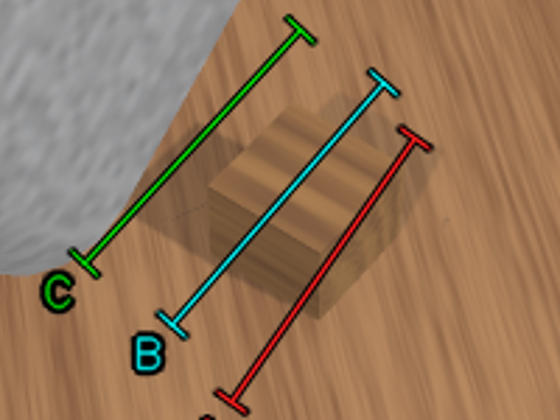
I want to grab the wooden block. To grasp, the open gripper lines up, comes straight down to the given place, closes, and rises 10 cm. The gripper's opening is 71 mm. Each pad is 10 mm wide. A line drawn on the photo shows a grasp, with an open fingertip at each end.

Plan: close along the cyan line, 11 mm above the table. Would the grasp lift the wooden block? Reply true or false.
true
